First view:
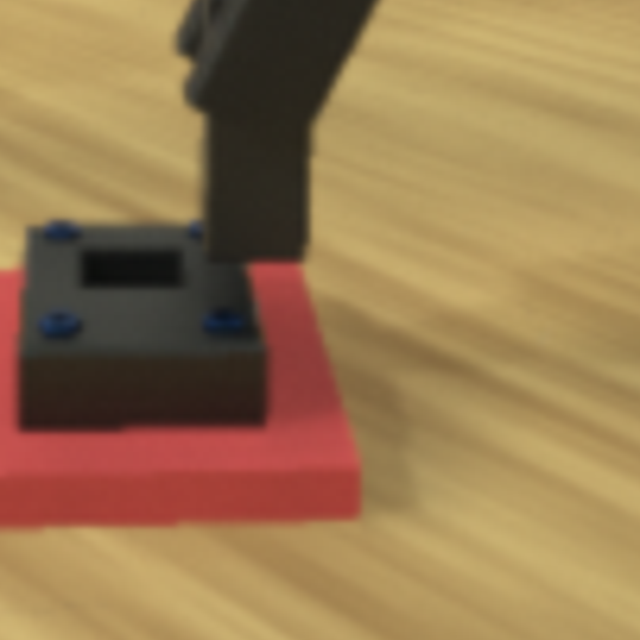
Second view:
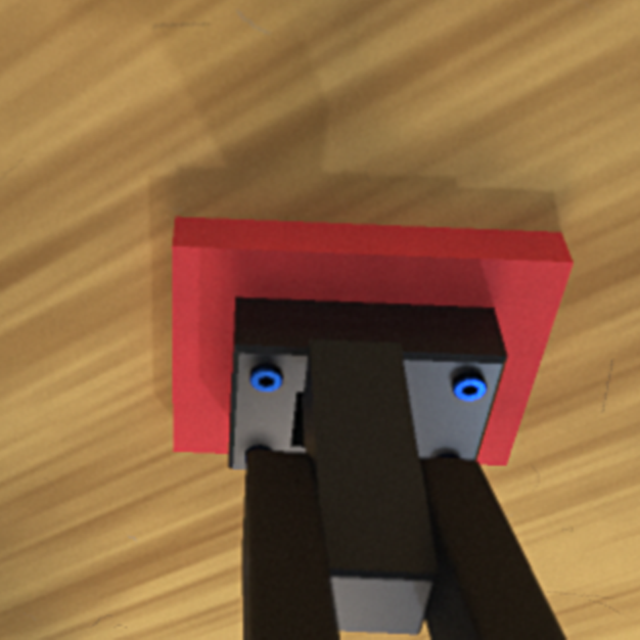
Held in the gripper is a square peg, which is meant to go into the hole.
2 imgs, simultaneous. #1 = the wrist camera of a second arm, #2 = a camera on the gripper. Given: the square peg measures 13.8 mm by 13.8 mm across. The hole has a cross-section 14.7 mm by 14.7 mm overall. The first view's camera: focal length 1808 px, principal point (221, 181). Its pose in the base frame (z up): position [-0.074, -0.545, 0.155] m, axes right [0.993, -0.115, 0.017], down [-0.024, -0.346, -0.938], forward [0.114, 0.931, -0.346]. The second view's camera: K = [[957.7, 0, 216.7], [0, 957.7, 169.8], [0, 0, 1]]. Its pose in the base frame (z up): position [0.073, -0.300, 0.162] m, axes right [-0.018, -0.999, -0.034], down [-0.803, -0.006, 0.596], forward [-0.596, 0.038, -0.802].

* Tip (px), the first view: (252, 246)
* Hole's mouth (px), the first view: (131, 268)
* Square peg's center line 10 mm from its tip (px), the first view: (254, 179)
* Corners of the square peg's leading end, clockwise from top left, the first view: (205, 230), (292, 229), (302, 263), (211, 264)
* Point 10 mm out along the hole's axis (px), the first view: (131, 201)
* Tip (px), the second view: (350, 368)
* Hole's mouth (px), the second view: (336, 421)
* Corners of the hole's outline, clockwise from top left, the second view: (296, 390), (385, 394), (374, 450), (290, 447)
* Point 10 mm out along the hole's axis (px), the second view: (340, 471)
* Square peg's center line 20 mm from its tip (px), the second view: (361, 478)
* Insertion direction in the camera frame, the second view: [0.03, -0.60, 0.80]
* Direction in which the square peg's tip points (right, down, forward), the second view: [0.03, -0.60, 0.80]
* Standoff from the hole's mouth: 3.1 mm
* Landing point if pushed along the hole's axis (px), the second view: (348, 353)
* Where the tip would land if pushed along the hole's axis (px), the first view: (252, 267)
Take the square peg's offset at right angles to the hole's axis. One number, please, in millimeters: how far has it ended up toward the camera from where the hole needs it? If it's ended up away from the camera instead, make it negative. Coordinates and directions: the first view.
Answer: -0.8 mm
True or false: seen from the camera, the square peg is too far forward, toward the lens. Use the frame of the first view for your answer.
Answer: False
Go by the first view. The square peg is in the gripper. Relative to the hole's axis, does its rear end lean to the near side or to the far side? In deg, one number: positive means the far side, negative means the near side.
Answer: 0
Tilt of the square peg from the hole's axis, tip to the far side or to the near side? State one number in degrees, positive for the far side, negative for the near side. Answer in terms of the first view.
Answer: 0
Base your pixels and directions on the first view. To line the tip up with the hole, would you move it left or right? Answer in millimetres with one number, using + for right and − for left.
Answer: -16.7
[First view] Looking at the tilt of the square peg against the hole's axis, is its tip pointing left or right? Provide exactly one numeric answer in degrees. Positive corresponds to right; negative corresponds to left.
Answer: 0
